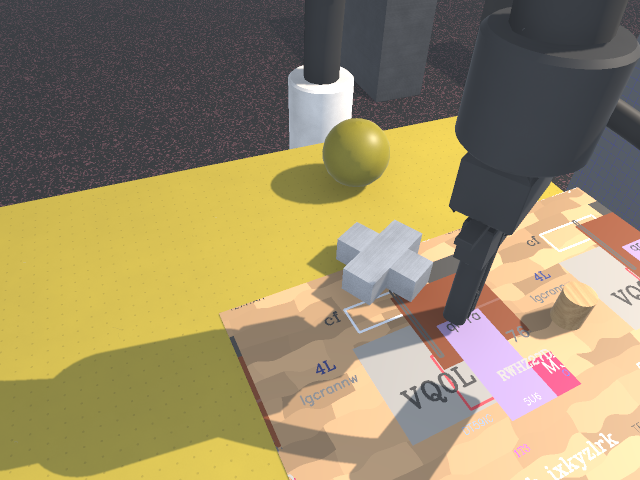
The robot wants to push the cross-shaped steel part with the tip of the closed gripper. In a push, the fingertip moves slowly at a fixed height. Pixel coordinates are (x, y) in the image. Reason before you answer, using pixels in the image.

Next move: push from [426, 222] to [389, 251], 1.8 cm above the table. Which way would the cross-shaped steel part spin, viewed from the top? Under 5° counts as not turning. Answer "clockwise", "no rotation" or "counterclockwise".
Center of mass: [382, 260]
The line of the push goes through the center of mass.
That leaves almost no lever to turn it.
Answer: no rotation
